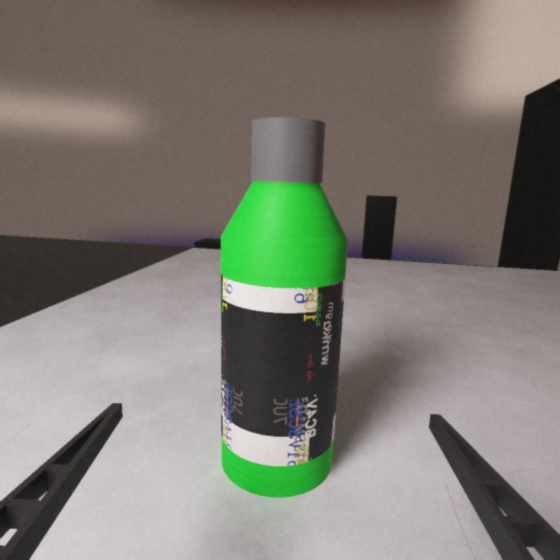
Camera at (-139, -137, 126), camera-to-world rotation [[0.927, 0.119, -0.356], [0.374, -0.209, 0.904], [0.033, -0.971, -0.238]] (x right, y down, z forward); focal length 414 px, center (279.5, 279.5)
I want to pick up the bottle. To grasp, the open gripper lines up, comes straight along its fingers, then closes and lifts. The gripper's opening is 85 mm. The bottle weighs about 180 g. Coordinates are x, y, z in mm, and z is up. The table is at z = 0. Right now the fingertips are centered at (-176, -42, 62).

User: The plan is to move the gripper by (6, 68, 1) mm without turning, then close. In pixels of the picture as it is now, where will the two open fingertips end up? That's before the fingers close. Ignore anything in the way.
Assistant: (248, 331) and (451, 338)

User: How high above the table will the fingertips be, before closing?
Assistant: 63 mm

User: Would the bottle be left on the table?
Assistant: Yes

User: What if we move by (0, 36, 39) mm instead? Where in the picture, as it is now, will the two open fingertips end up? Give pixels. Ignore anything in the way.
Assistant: (193, 251) and (448, 259)

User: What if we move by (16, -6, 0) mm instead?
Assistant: (155, 436) and (495, 448)

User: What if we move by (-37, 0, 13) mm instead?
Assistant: (23, 343) and (305, 353)

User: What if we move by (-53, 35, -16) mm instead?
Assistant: (84, 372) and (291, 379)

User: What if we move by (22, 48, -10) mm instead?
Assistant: (264, 383) and (494, 391)

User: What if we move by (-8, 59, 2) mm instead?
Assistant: (210, 330) and (417, 337)
